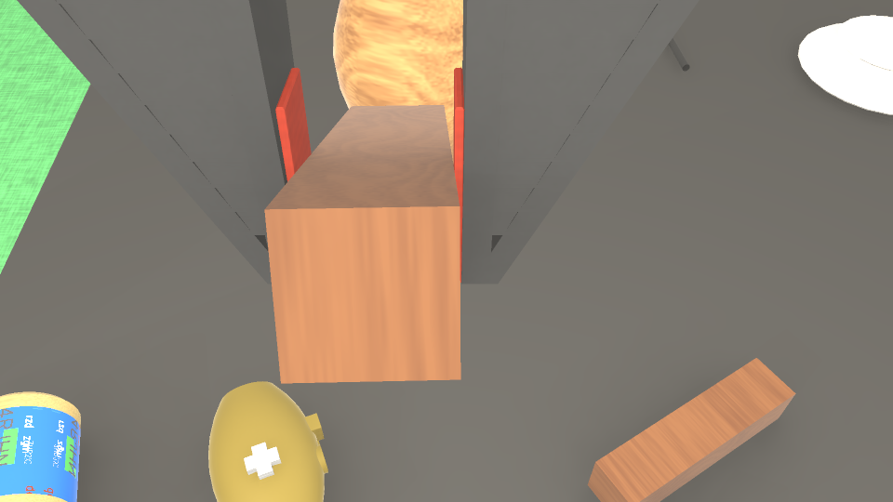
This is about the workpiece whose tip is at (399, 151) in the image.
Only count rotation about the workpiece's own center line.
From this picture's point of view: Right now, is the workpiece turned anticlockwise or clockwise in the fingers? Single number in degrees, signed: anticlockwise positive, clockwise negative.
+1
